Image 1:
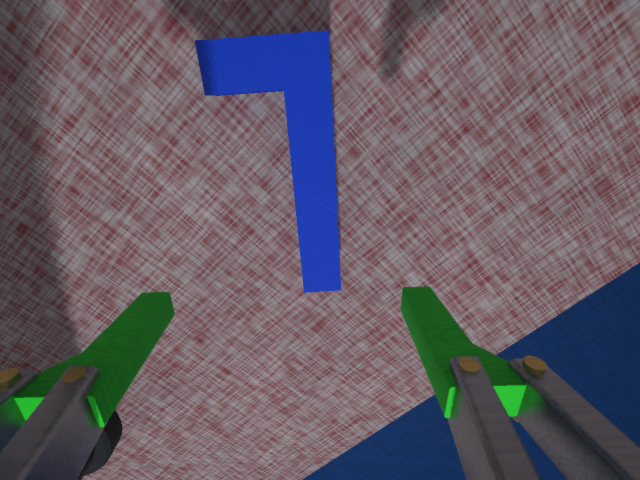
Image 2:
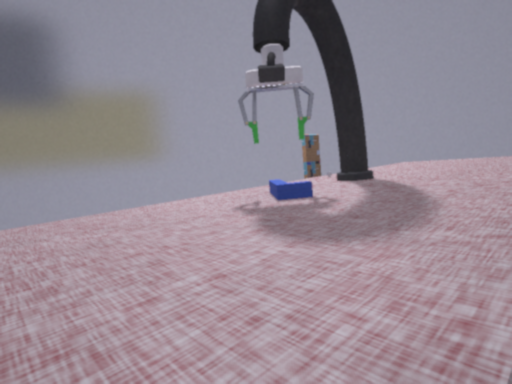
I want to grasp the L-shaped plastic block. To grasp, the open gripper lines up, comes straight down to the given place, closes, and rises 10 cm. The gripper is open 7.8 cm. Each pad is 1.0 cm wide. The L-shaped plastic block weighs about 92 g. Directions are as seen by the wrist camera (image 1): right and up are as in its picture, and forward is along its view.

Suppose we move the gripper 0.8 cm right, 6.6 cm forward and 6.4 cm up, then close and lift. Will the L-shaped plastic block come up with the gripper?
Yes

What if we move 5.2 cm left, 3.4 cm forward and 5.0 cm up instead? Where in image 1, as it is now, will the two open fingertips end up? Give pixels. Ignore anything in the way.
[89, 177] and [266, 174]

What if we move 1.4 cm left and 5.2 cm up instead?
[131, 152] and [360, 148]
